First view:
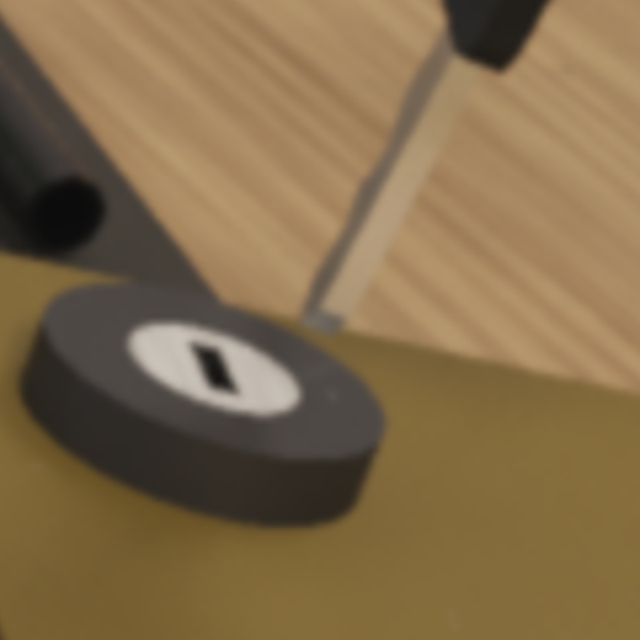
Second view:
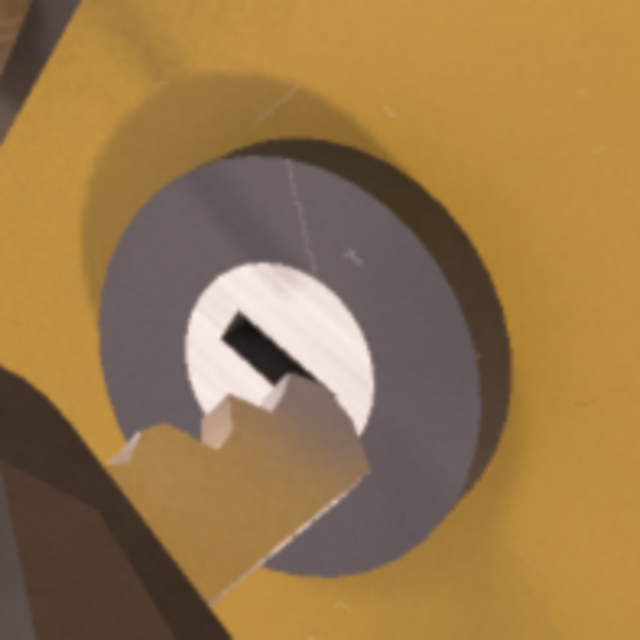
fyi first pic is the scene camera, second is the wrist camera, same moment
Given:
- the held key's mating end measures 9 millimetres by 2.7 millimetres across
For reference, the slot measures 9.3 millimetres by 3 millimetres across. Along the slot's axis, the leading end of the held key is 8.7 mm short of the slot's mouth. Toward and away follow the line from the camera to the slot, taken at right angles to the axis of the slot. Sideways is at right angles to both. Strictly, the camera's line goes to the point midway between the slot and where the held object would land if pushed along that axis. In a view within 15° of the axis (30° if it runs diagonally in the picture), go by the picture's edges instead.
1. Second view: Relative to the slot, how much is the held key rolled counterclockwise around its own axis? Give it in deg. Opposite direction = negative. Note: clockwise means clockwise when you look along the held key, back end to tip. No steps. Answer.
-10

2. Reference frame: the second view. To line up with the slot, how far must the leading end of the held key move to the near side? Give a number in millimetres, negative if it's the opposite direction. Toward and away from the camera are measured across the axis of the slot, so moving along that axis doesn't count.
-6

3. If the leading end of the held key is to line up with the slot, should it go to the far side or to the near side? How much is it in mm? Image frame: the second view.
6 mm to the far side

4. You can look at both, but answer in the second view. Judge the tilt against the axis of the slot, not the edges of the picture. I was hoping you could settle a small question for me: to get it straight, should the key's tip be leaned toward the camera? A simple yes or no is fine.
Yes

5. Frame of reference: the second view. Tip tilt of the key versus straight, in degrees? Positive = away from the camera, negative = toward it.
+7°

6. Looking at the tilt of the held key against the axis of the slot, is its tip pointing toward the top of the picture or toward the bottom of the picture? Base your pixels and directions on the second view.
Down
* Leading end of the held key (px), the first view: x=315, y=323
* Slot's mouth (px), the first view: x=214, y=368
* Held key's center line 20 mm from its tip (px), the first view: x=422, y=121
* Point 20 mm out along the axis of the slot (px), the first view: x=289, y=163
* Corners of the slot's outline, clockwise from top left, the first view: x=186, y=341, x=219, y=348, x=241, y=397, x=208, y=390
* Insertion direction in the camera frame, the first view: [-0.25, 0.89, 0.39]
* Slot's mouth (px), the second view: x=277, y=366
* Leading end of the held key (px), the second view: x=325, y=415
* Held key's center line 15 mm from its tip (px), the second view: x=233, y=477
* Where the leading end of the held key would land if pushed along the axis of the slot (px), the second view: x=376, y=373
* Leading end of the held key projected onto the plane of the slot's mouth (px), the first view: x=282, y=412
